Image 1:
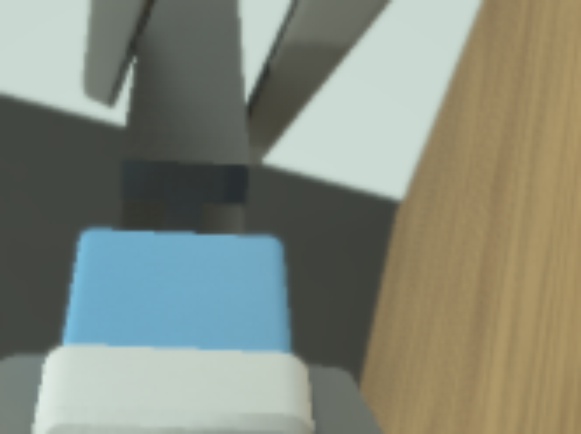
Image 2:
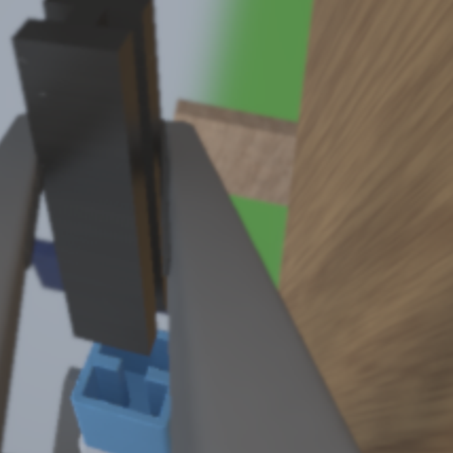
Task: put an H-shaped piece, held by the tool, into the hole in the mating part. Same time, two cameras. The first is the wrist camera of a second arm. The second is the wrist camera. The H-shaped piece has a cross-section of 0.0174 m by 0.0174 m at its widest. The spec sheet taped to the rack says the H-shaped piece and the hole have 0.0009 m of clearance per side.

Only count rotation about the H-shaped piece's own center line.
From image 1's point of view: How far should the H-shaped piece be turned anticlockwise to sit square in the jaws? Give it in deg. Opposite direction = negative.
-18.7

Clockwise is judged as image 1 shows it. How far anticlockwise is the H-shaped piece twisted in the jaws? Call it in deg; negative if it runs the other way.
18.7

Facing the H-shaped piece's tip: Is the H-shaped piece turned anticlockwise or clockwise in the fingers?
Anticlockwise

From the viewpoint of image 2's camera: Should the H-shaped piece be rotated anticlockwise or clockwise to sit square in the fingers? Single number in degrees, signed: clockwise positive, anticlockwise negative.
-18.7
